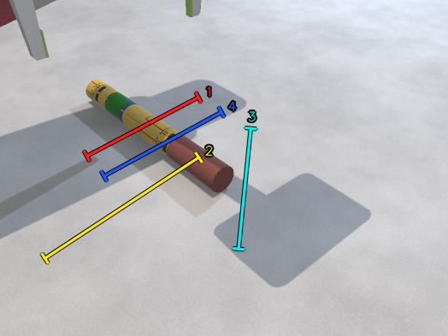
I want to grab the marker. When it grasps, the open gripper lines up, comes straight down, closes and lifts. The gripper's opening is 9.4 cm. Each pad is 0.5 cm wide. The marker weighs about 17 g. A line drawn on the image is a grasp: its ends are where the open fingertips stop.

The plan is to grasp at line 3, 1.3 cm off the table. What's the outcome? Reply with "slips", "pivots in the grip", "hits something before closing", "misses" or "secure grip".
misses
